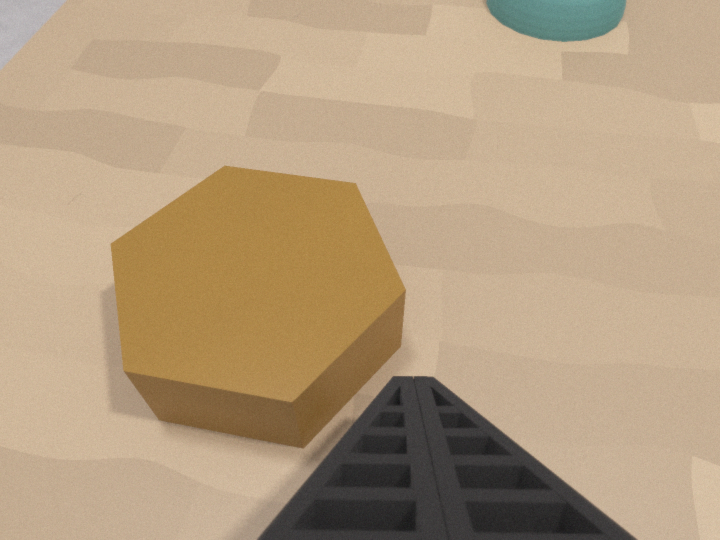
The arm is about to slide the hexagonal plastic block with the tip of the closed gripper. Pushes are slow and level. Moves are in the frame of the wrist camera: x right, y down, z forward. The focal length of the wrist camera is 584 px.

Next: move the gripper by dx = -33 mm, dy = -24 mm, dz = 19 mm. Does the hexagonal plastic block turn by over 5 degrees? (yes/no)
no
